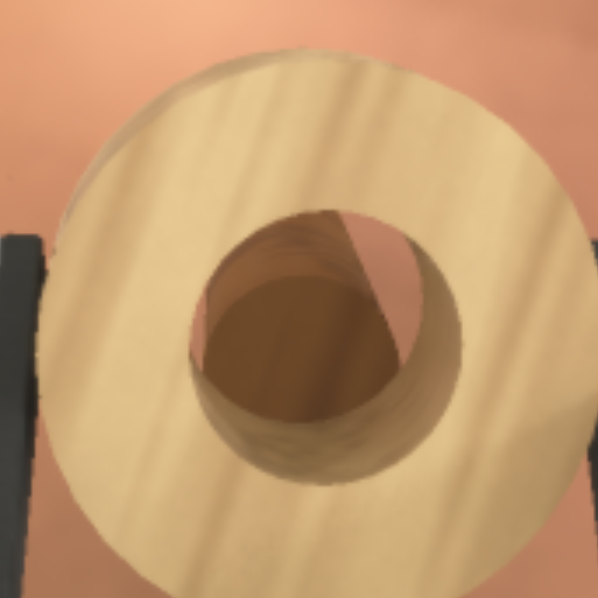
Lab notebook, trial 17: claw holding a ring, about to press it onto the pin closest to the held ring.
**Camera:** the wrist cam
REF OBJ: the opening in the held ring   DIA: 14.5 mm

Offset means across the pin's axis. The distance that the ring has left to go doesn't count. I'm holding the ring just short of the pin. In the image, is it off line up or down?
up
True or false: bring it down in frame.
True
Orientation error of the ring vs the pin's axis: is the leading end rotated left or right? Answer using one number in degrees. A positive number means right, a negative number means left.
-3
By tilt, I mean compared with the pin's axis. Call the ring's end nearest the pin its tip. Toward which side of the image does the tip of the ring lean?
Left
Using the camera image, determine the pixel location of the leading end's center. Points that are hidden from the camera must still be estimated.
(302, 301)
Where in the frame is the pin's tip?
(301, 375)
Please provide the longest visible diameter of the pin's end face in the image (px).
200 px
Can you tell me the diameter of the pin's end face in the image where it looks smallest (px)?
196 px
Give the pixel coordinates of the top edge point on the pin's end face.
(301, 275)
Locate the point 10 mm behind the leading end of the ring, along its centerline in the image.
(320, 335)
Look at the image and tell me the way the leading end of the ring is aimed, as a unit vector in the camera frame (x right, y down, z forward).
[-0.11, 0.00, 0.99]
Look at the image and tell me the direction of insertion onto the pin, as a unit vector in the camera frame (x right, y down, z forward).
[-0.05, 0.01, 1.00]
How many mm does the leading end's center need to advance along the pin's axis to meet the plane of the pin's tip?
Can't tell exactly when looking along the axis: about 0 to 4 mm. A look from the side would settle it.
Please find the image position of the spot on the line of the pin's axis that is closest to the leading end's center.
(302, 378)
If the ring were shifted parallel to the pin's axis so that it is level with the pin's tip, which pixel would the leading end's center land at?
(301, 298)
